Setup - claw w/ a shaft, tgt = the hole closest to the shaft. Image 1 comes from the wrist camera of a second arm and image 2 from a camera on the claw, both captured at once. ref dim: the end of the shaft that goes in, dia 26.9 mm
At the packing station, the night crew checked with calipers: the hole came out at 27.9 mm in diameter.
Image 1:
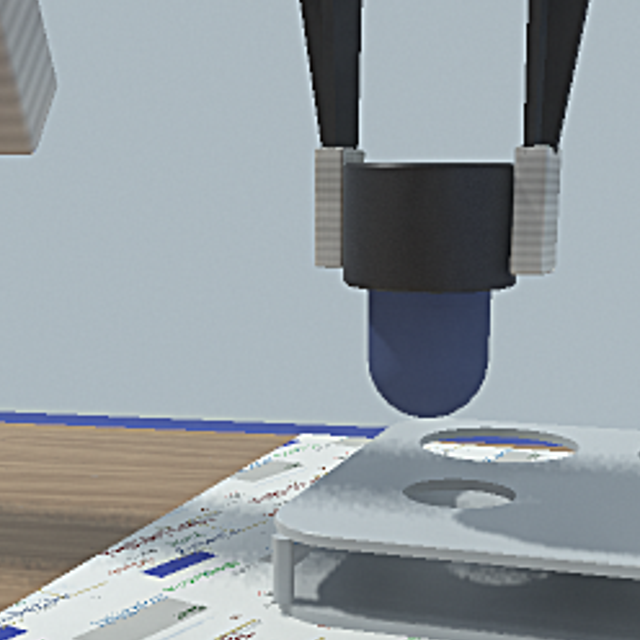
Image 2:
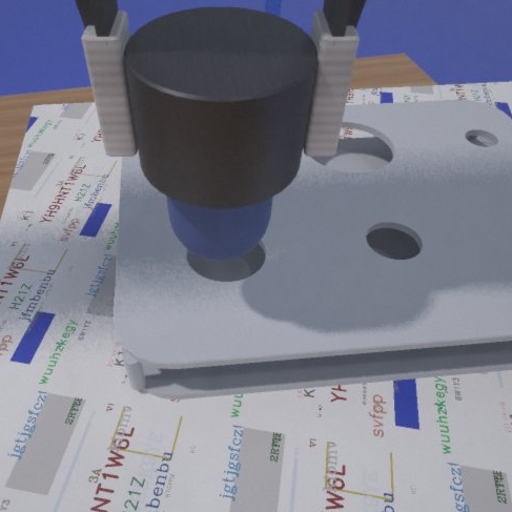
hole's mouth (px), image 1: x=459, y=493
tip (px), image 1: x=427, y=415
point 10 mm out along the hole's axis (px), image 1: x=460, y=453
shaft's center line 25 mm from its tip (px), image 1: x=429, y=304
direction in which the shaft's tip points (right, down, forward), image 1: [0.00, 0.96, 0.29]
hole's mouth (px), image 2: x=226, y=252
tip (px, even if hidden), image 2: x=219, y=244
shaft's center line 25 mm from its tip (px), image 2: x=220, y=172
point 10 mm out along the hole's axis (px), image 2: x=226, y=230
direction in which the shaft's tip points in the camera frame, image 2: [-0.01, 0.61, 0.79]
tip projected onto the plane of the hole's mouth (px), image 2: x=219, y=296
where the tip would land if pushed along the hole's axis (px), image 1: x=424, y=512
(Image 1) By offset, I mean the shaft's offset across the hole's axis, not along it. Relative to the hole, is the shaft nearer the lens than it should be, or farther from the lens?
Nearer
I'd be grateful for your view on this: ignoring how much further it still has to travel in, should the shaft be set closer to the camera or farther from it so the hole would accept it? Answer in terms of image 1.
farther
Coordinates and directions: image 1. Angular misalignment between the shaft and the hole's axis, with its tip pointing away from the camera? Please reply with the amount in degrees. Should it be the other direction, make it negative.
2
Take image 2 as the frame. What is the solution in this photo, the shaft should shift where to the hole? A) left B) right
B
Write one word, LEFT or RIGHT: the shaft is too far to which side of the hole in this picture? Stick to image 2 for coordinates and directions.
LEFT
